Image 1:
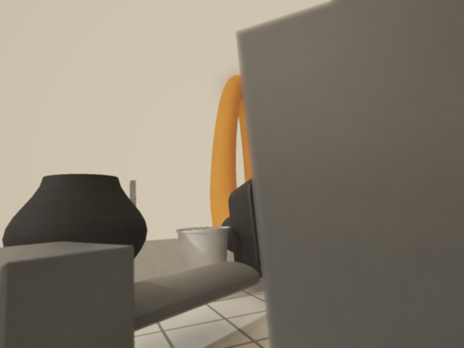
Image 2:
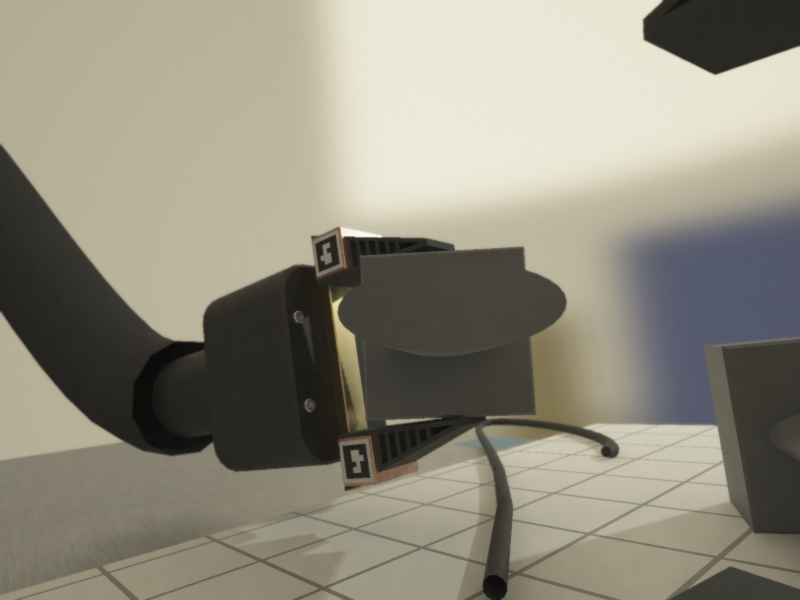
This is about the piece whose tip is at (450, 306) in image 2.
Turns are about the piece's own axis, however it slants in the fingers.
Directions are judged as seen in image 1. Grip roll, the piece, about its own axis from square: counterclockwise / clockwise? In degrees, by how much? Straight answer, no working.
7° counterclockwise
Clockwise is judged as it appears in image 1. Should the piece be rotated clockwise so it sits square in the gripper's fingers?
yes
